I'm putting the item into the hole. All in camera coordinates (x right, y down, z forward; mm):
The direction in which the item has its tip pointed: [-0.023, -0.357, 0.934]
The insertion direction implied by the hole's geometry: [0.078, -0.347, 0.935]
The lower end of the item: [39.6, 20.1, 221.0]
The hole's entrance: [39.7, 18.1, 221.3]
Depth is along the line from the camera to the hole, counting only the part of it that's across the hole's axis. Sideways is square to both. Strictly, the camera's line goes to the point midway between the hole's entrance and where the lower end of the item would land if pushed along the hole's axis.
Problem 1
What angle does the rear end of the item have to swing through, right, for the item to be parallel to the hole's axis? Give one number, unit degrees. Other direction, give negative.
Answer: -6
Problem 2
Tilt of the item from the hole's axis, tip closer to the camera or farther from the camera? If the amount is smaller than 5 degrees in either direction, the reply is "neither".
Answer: neither
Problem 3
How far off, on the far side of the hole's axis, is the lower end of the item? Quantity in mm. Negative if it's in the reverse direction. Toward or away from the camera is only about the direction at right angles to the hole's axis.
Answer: +2
